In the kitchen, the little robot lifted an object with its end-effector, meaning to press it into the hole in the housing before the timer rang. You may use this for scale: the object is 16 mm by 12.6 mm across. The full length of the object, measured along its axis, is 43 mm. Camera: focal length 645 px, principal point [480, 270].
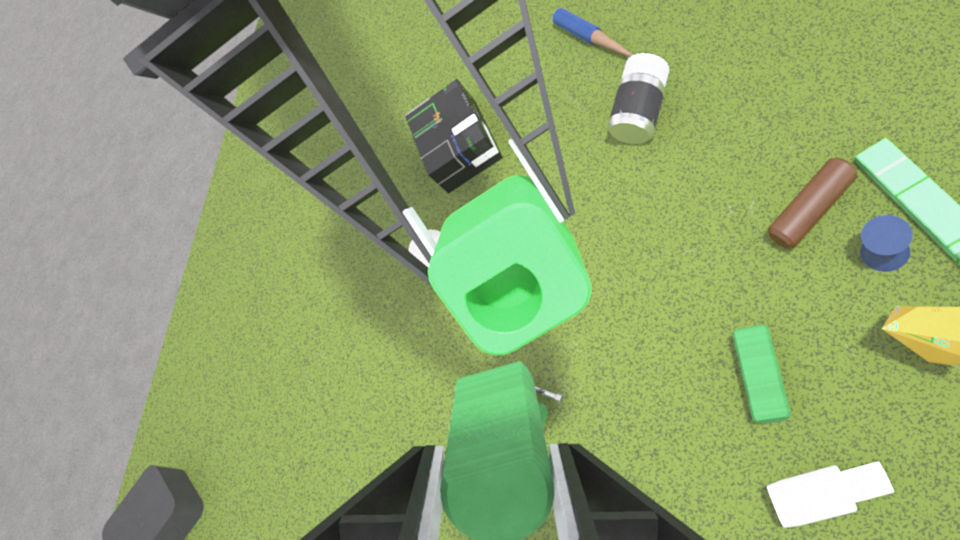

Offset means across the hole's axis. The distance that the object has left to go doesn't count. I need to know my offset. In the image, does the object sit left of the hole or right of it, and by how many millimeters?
Left of it, 1.5 mm
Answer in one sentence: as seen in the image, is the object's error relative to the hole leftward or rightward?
Its error is leftward.
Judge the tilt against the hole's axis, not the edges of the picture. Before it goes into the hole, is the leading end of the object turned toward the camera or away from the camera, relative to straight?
away
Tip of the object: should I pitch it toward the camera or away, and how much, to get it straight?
Toward, 9.3°
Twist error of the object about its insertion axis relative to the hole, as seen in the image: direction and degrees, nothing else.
clockwise 16.8°
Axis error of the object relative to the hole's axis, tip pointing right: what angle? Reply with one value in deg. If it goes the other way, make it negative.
-1.1
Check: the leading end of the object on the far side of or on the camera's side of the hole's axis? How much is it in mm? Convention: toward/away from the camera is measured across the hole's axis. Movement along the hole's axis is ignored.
Far side, 9.5 mm
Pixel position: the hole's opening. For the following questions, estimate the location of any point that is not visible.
[503, 297]
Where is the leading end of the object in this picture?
[495, 389]
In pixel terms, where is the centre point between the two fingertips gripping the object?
[496, 465]
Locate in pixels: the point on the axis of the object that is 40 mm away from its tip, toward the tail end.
[497, 486]
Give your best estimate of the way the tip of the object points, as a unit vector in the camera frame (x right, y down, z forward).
[0.02, -0.17, 0.99]
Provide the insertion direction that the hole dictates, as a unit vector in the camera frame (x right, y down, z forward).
[0.04, -0.32, 0.95]
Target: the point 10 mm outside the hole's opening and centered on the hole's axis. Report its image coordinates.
[503, 314]
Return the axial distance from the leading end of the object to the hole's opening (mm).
26.9 mm
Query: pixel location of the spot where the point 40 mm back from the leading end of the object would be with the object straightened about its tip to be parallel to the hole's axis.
[491, 526]
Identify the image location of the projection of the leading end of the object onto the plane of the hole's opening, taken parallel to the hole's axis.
[496, 333]
